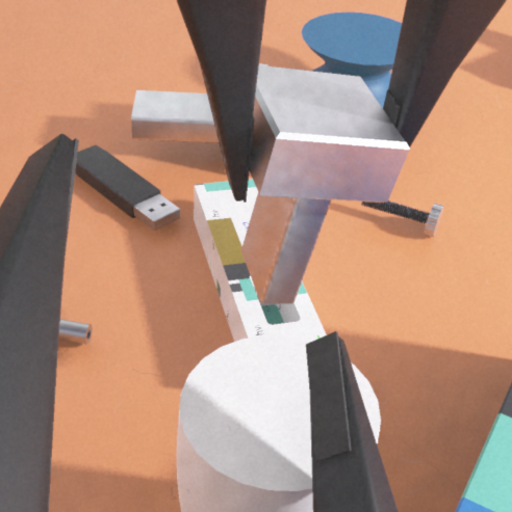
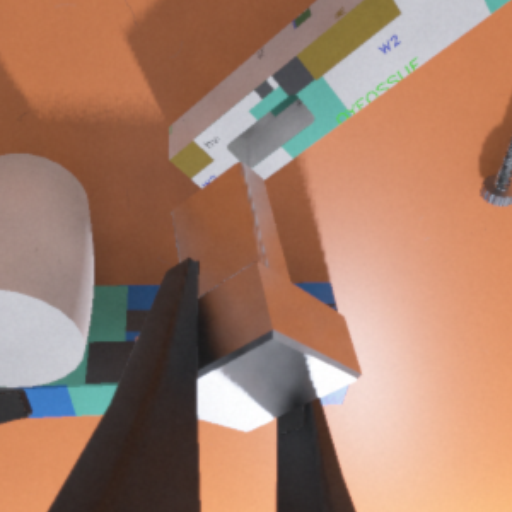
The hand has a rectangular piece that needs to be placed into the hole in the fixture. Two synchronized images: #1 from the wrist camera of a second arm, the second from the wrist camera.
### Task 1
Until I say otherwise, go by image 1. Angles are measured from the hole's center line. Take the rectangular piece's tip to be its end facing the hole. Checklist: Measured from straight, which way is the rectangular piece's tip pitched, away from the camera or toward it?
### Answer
The tip is pitched 2° toward the camera.

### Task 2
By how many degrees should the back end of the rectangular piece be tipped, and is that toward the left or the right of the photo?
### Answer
10°, toward the left.

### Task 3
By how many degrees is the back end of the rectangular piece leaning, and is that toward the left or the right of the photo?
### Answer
10°, toward the right.

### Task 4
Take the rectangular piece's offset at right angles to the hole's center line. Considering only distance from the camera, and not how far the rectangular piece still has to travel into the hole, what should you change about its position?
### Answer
Move it farther from the camera

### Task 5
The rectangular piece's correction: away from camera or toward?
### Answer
Away from the camera.

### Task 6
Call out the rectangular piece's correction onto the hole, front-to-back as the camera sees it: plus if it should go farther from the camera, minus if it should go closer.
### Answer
+15 mm

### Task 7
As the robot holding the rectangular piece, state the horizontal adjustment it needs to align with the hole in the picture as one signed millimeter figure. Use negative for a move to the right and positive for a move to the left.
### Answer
-3 mm

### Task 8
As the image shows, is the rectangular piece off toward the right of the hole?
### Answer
No
